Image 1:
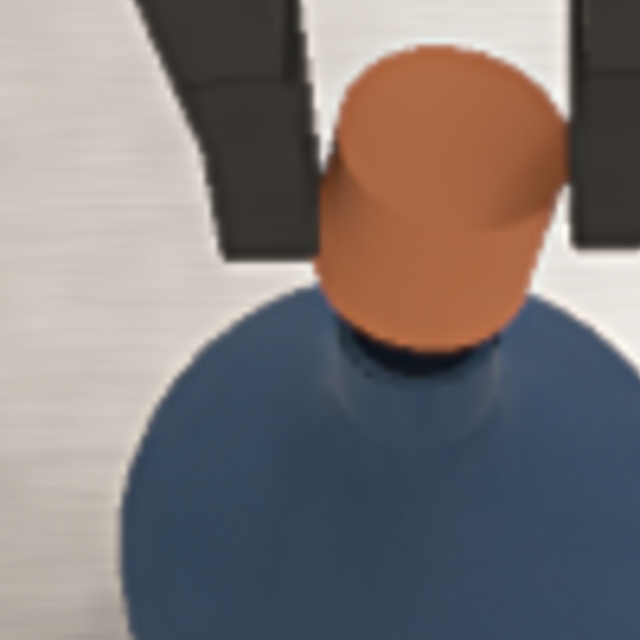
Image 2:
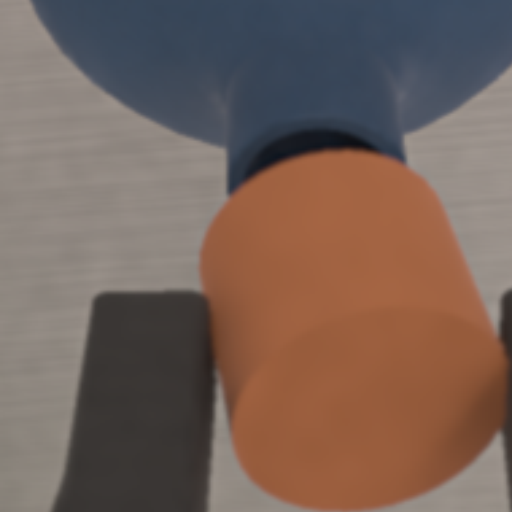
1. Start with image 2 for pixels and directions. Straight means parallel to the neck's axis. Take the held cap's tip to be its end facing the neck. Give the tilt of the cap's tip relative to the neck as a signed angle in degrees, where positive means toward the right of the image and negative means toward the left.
-8.6°

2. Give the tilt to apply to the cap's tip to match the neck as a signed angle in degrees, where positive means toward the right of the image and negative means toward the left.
+8.6°

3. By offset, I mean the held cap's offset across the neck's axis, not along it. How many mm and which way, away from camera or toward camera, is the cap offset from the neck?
1 mm toward the camera.

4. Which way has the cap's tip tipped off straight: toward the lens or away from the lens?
Away from the lens, by 3.2°.
